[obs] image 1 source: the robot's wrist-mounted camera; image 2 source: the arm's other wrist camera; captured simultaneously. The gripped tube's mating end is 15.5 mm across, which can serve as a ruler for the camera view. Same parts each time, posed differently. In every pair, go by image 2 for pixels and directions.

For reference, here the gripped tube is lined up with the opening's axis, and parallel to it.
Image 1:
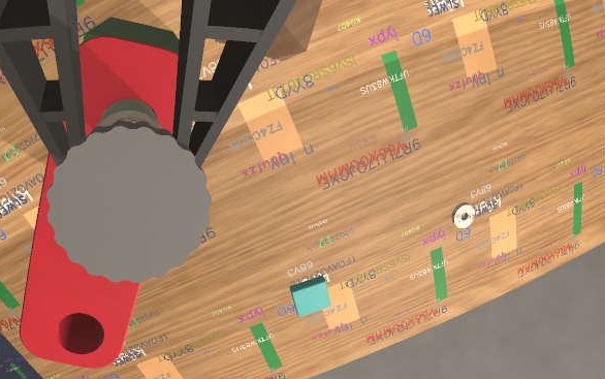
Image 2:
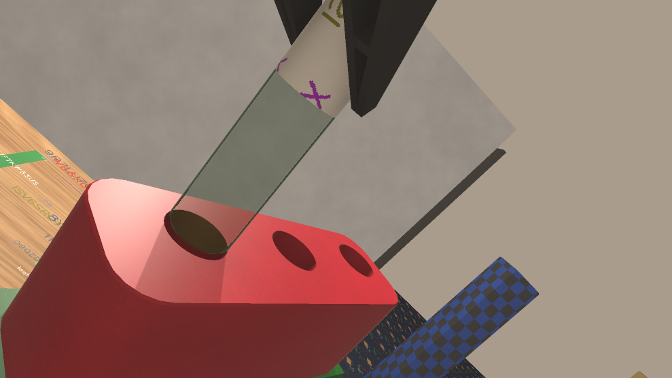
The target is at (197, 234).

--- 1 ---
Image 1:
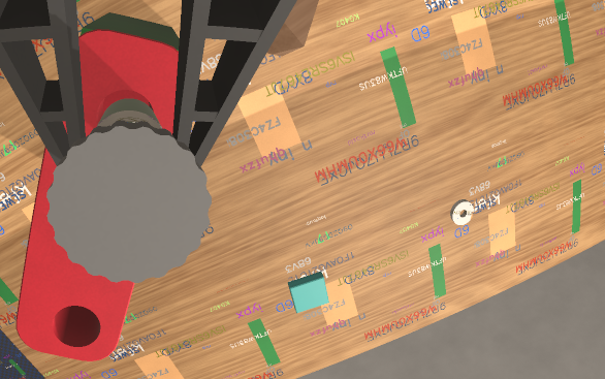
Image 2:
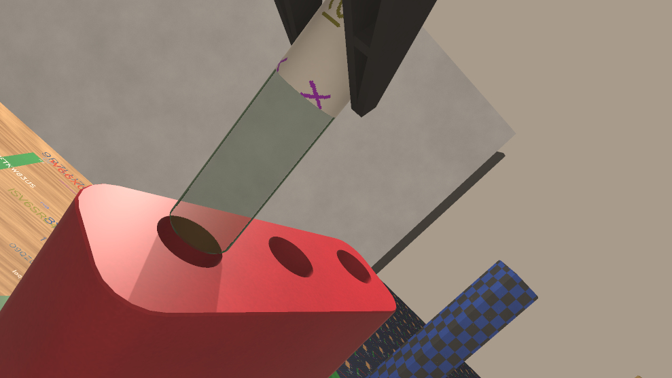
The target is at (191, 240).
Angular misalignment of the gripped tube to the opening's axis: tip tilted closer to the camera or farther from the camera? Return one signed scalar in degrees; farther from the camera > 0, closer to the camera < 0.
0
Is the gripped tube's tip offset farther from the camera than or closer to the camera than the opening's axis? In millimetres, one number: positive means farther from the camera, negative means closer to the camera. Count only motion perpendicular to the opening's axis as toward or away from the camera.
+2
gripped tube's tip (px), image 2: (199, 231)
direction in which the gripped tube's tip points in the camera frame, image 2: [-0.63, 0.73, 0.25]

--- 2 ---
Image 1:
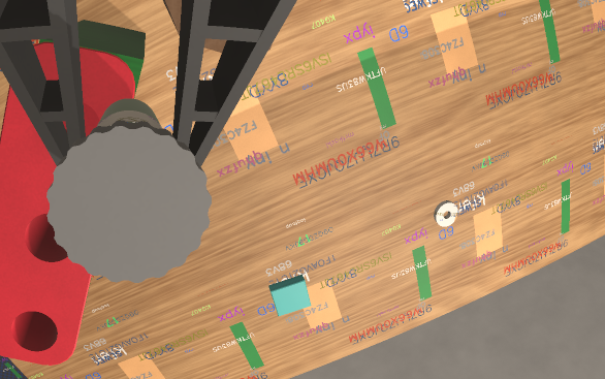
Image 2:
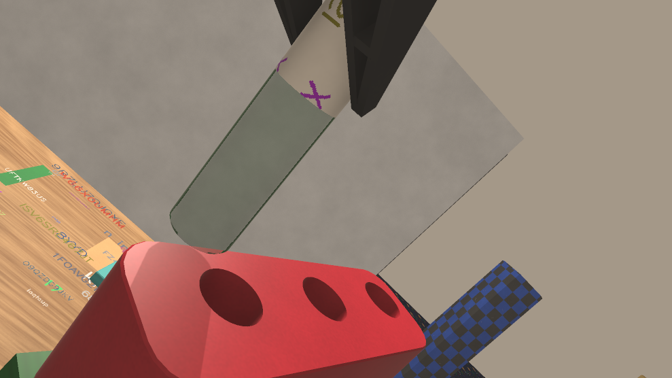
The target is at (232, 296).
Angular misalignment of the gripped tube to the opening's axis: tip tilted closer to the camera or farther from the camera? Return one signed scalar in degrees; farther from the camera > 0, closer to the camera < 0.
0
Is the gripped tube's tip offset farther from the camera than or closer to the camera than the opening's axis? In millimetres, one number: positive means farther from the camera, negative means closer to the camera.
+7
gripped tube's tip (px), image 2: (199, 231)
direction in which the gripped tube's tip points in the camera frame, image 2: [-0.63, 0.73, 0.25]
